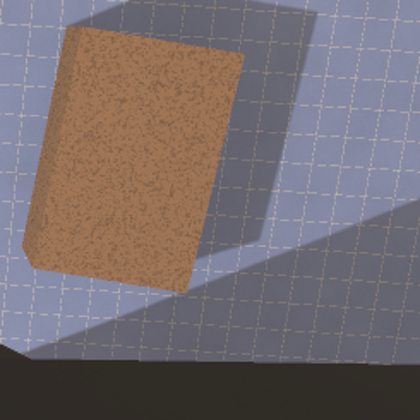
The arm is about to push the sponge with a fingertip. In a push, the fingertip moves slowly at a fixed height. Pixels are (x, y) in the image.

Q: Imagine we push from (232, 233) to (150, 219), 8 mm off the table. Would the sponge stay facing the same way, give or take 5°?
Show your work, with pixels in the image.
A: In the image, it goes mostly left.
The center of mass is at (125, 157). Projected to the push's height, it's at (121, 154).
The push's line passes below the center of mass.
Pushing left, below the center of mass, turns it clockwise.
Answer: No.
